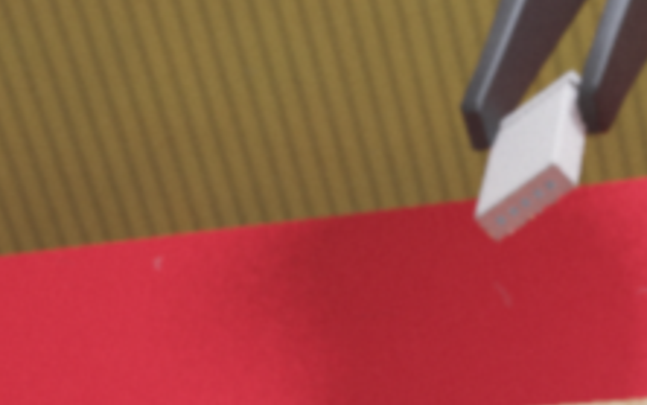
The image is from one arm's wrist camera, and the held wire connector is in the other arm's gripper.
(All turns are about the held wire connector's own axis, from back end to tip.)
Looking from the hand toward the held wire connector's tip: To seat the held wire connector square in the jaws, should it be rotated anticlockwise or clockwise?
Anticlockwise

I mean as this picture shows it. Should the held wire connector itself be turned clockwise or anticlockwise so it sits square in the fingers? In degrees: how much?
Clockwise, 26.2 deg

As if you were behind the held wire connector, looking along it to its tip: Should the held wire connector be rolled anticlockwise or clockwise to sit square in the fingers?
Anticlockwise

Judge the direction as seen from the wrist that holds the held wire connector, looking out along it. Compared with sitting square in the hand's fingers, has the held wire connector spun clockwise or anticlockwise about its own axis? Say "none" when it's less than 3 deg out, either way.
Clockwise
